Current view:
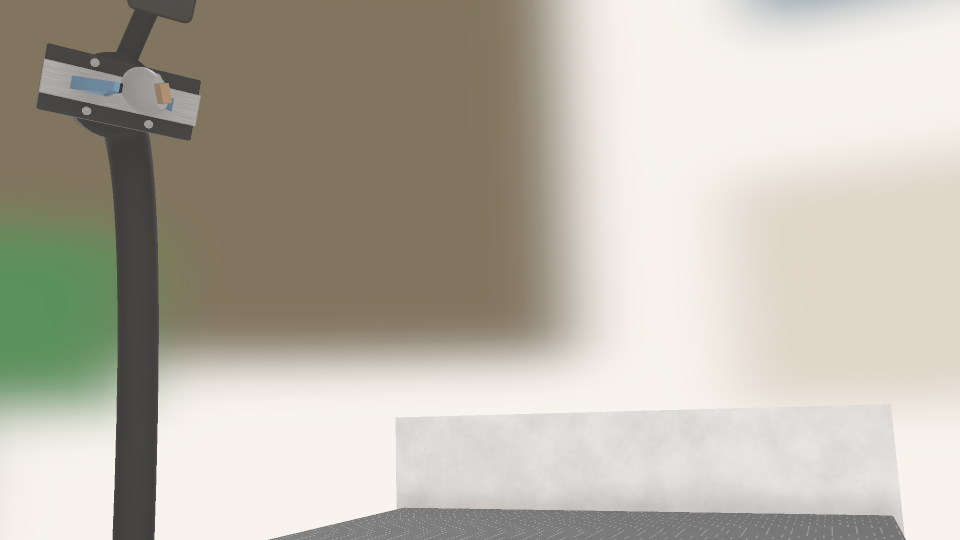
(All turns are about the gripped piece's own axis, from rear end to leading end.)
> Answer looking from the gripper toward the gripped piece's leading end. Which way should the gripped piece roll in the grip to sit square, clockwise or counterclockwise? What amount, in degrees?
21° counterclockwise
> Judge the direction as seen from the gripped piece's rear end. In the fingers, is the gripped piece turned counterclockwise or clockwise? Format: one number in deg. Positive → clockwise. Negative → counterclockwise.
21
